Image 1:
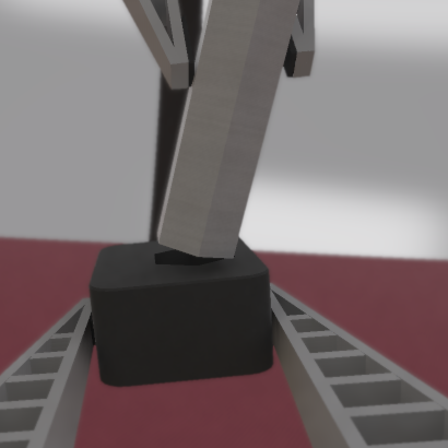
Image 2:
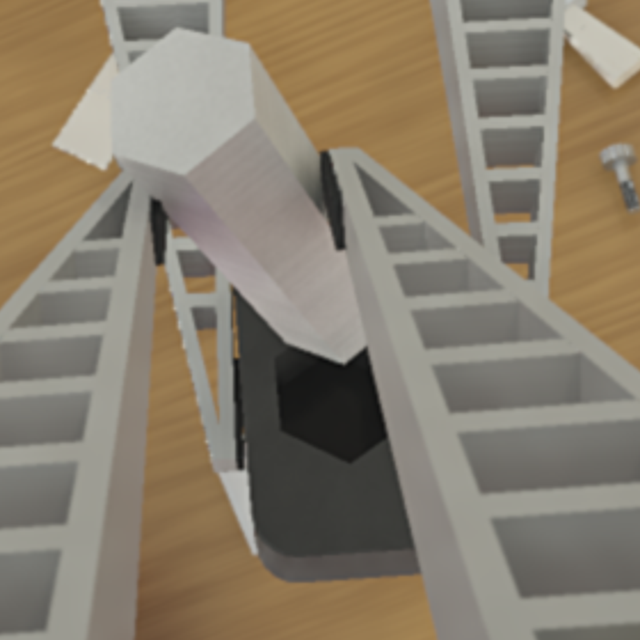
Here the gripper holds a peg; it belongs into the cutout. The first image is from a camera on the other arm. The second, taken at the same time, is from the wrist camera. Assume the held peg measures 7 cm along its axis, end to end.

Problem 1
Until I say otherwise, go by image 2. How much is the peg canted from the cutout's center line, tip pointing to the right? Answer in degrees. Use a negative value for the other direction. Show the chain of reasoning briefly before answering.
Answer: Tip at [336, 302]
50 mm back along its center line: [234, 169]
If it were straight, that would be at [346, 164]
The difference has a component of 111.0 px to the left
At about 7.45 px/mm, that's 111.0 / 7.45 = 14.9 mm
Its tail end leans asin(14.9 / 50) = 17° that way, so its tip points to the right
So: 17
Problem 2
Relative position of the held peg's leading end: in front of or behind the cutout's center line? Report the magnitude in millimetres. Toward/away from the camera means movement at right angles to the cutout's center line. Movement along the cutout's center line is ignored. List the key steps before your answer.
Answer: Image 2: tip at [336, 302], cutout at [341, 389]
Image 1: tip at [194, 245], cutout at [193, 255]
Let g be the gap along the axis, d the offset away from image 2's camera, and s the offset to the right in image 2
s ≈ -2.0 mm
In image 2 it looks 14.0 mm out along the axis: 0.3 g + 0.95 d + 0.02 s = 14.0
In image 1 it looks 2.4 mm out along the axis: 0.97 g - 0.22 d + 0.03 s = 2.4
Solving: g = 5.5 mm, d = 13.0 mm
So: Behind, 13.0 mm
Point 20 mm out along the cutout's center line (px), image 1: [187, 182]
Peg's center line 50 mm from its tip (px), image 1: [243, 39]
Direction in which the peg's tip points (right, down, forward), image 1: [-0.21, 0.94, 0.26]
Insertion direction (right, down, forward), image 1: [0.09, 0.97, 0.23]
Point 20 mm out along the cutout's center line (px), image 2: [344, 349]
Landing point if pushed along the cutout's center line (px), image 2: [335, 313]
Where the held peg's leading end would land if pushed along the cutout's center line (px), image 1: [195, 266]
